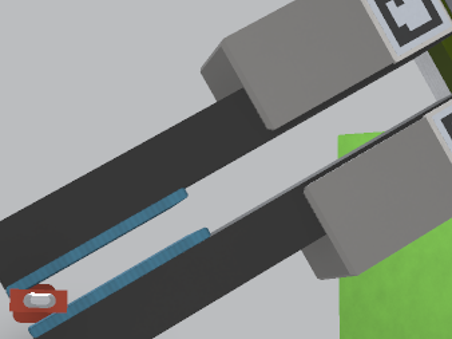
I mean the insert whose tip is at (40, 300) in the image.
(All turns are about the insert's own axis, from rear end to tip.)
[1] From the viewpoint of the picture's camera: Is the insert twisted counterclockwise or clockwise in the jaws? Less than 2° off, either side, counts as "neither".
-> clockwise
